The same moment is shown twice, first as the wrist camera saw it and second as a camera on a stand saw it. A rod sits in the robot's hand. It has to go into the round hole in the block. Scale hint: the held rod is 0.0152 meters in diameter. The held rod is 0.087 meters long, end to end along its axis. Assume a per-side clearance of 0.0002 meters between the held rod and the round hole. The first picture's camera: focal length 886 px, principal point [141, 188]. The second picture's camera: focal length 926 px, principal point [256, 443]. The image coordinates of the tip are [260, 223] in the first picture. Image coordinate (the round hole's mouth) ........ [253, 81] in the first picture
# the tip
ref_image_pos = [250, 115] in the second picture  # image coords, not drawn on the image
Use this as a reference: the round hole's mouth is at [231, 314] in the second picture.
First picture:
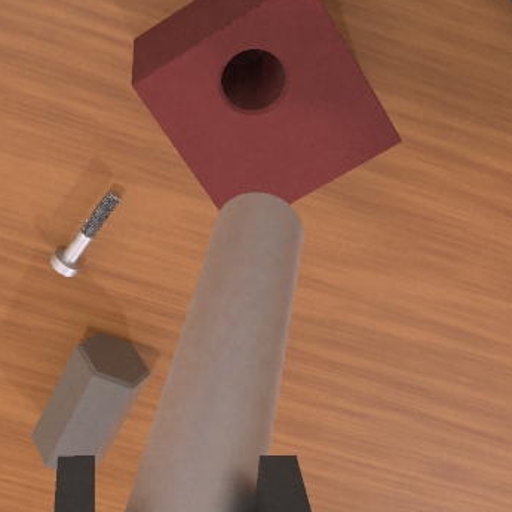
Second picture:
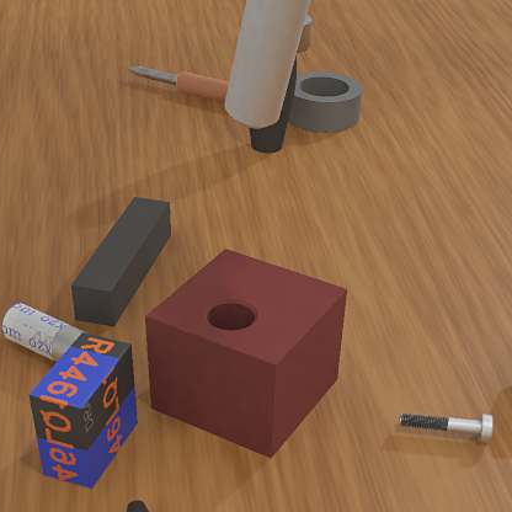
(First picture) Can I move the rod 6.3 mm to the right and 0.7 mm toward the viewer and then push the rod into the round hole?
No. Tilt the rod's back end 14.4° to the right, pivoting on its tip. Then make that move, and push it straight in.
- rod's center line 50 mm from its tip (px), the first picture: [210, 436]
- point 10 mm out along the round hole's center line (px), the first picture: [258, 95]
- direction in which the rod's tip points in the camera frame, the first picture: [0.24, -0.51, 0.83]
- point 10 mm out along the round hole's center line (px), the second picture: [231, 288]
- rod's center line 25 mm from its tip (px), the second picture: [271, 29]
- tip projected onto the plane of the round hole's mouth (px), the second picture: [245, 321]
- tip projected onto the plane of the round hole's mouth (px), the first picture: [229, 91]
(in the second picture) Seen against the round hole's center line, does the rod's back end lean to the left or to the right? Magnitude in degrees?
right, 10.8°
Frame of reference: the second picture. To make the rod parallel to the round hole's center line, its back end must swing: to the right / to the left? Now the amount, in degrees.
left, 10.8°
